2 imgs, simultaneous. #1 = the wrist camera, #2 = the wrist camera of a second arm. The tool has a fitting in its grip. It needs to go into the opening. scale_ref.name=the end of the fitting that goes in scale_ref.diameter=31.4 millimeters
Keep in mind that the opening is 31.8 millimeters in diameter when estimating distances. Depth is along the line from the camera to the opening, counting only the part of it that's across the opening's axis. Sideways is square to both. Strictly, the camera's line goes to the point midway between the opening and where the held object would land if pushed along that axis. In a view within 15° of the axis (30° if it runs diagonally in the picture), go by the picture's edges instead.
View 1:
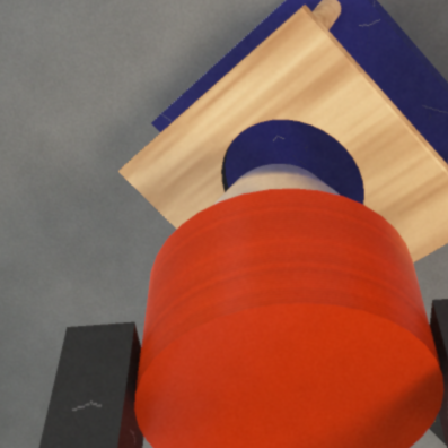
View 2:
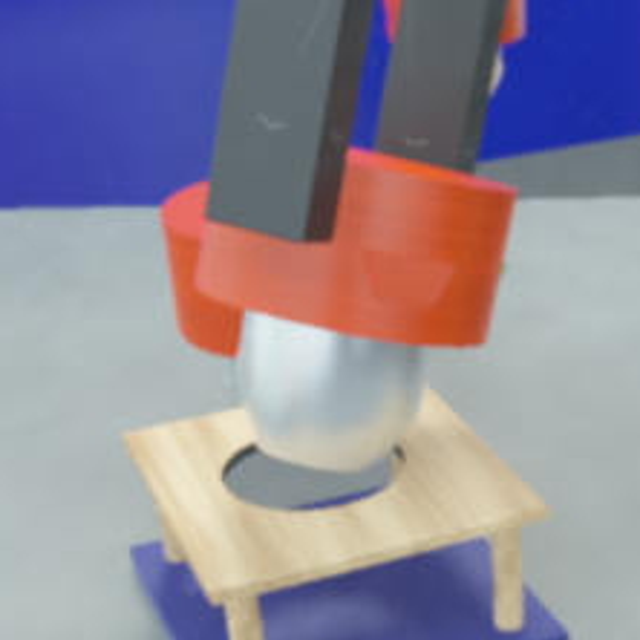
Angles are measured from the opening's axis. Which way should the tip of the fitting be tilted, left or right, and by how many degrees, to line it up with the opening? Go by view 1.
Right, 20 degrees

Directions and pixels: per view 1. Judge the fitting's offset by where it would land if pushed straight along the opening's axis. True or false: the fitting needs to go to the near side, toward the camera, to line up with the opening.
True

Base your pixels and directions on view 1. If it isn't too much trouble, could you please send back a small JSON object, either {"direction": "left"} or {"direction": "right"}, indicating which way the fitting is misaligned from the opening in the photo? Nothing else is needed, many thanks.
{"direction": "left"}

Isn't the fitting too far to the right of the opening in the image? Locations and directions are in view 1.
No

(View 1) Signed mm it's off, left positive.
0.9 mm
